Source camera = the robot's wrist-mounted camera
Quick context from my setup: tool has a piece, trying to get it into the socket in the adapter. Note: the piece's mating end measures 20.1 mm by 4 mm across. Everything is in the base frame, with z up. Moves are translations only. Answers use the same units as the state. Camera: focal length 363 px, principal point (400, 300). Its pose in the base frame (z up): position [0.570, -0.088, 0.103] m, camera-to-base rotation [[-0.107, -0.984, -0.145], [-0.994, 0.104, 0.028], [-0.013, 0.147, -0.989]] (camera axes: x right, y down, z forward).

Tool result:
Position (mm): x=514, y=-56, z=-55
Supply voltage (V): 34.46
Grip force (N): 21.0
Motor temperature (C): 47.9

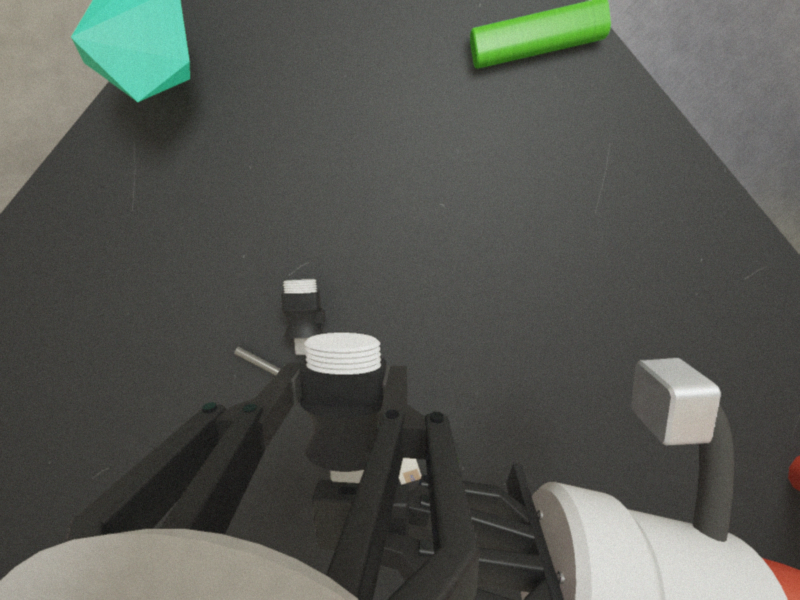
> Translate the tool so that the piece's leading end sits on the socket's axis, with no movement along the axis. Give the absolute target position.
x=515, y=-58, z=-60

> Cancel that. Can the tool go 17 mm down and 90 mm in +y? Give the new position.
x=514, y=34, z=-72
